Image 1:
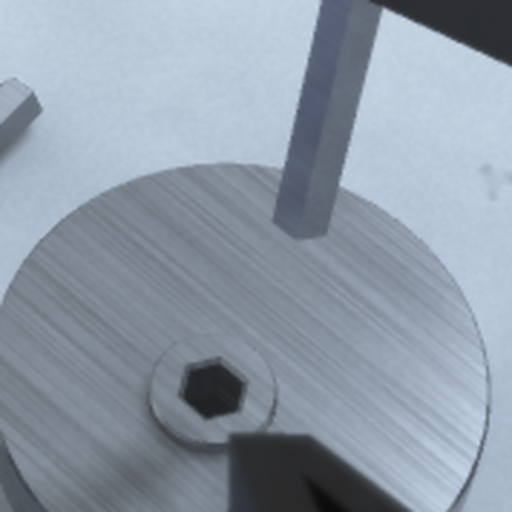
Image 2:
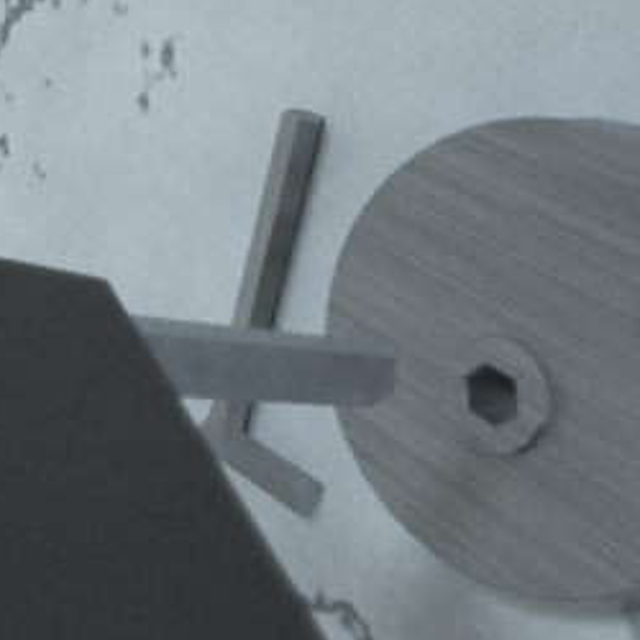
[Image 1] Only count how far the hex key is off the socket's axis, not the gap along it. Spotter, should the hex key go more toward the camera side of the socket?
Yes
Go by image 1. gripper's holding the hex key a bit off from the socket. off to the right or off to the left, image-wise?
to the right
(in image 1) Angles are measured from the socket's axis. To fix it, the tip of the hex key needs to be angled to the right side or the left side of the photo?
It needs to be angled to the right side.
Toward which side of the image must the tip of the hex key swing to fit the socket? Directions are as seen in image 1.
Right
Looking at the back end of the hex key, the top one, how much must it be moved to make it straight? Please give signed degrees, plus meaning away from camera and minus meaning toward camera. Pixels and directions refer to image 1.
-10°
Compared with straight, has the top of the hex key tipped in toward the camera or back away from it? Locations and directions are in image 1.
It has tipped 10 degrees back away from the camera.
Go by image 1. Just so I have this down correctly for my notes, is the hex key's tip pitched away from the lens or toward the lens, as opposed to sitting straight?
Toward
